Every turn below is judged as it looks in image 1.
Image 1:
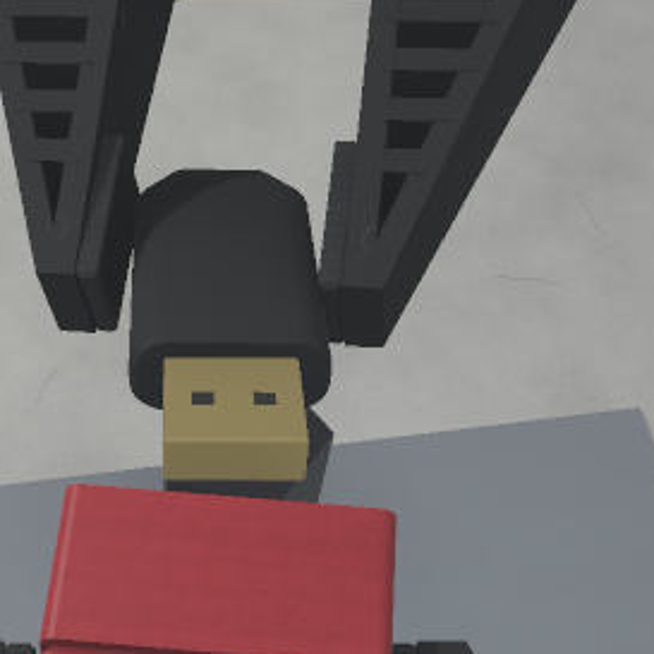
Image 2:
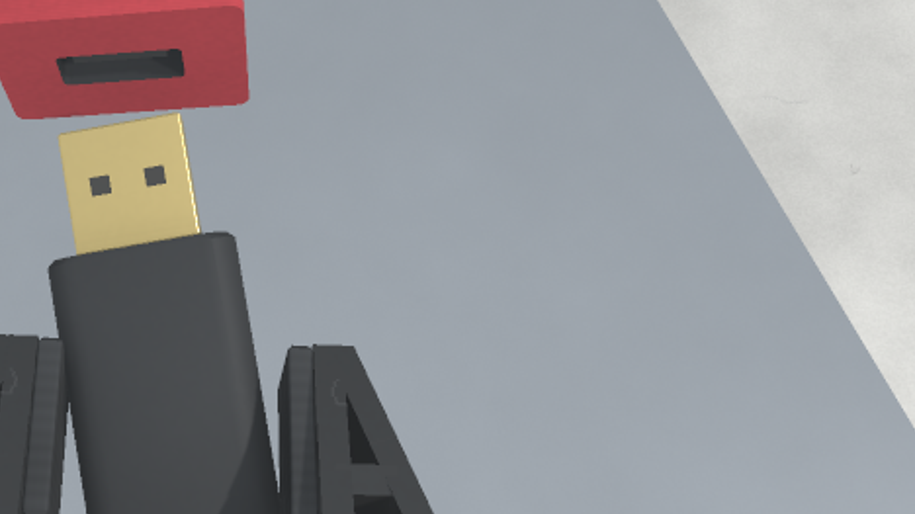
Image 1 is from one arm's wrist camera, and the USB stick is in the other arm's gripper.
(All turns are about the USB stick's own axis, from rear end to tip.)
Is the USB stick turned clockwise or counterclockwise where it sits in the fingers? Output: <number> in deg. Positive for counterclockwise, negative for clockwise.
-4
